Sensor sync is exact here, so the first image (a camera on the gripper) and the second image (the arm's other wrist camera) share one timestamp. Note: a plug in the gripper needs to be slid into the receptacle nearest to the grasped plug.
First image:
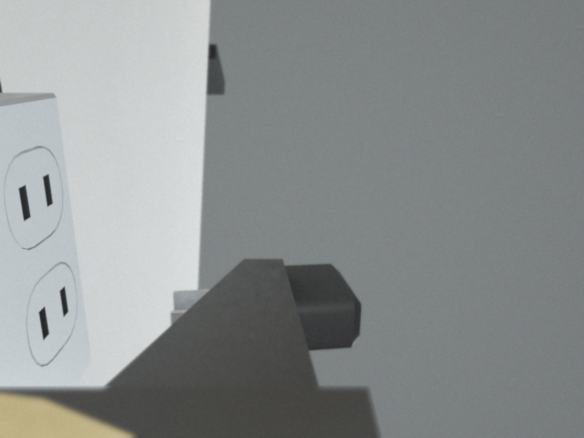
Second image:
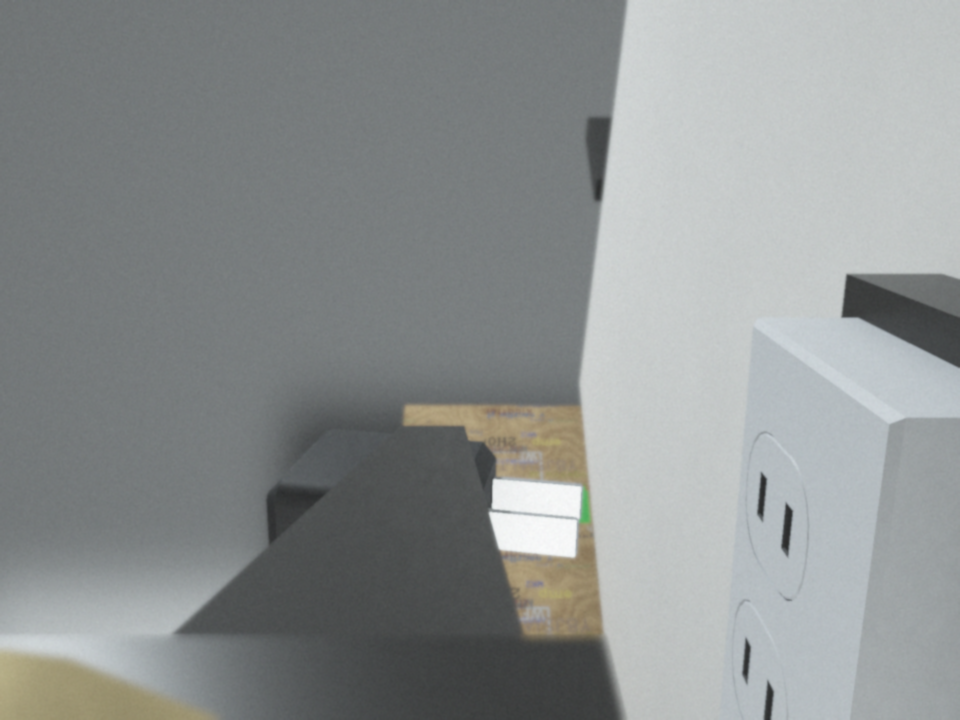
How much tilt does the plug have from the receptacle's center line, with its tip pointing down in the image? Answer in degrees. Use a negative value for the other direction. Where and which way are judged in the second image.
+5.1
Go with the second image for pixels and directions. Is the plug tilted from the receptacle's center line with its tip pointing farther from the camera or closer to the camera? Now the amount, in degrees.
7.5 degrees closer
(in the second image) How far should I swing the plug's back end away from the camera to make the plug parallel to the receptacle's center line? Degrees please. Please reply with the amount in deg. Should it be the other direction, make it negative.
-7.5
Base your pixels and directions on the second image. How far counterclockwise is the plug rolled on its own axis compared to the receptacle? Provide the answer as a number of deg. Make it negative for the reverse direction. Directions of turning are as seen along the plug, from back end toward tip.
-1.1
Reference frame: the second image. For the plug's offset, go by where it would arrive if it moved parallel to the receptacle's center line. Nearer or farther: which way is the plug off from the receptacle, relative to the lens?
Nearer
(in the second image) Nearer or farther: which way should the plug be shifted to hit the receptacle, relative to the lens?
Farther
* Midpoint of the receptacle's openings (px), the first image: (54, 311)
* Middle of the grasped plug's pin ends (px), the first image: (171, 312)
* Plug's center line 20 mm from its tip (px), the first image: (245, 308)
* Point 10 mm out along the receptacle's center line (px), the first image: (90, 311)
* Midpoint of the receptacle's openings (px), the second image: (773, 512)
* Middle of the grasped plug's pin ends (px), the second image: (580, 518)
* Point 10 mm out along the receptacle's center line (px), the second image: (714, 512)
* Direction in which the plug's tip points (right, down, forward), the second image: [0.99, 0.07, -0.15]
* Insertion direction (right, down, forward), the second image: [1.00, 0.00, -0.01]
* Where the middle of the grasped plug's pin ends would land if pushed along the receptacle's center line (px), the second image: (776, 519)
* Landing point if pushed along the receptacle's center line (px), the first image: (51, 312)
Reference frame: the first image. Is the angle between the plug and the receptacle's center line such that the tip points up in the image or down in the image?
Down
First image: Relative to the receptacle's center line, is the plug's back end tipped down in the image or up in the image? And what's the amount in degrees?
2.9 degrees up
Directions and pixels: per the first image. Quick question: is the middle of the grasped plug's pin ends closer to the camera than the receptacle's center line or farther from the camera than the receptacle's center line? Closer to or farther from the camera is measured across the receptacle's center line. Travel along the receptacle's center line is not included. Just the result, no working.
Closer
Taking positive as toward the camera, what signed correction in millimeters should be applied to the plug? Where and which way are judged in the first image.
-2 mm
